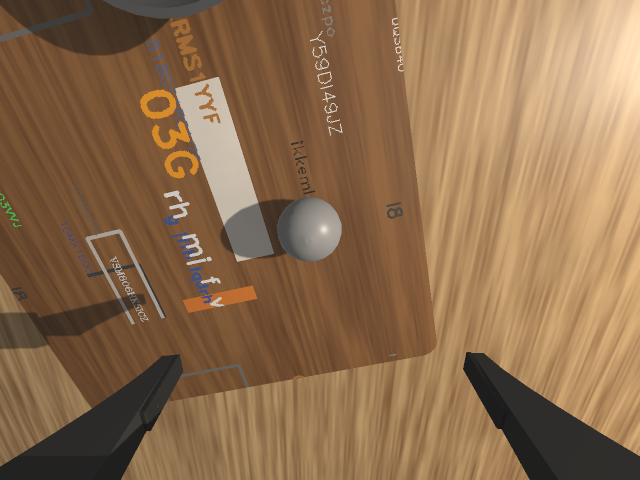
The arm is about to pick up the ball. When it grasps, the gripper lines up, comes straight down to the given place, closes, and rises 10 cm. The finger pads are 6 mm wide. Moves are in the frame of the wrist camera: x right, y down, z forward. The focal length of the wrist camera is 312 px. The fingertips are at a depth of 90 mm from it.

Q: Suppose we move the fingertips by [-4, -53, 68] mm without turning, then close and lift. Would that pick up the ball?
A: No.
